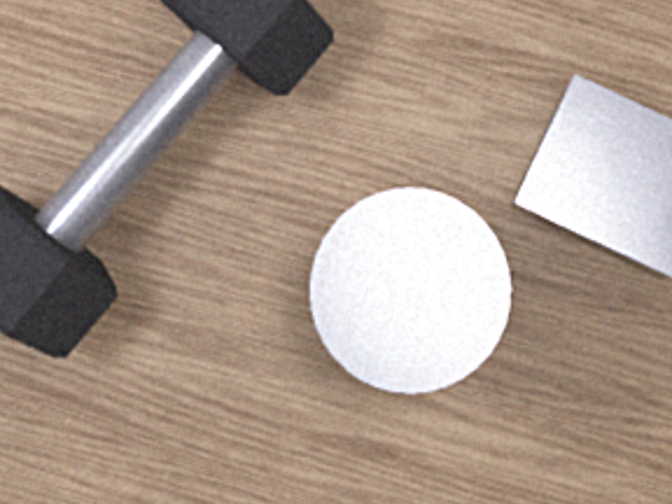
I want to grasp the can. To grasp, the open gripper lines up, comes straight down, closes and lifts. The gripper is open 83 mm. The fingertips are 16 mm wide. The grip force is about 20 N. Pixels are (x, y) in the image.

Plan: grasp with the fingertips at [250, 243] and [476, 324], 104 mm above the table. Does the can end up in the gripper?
No.
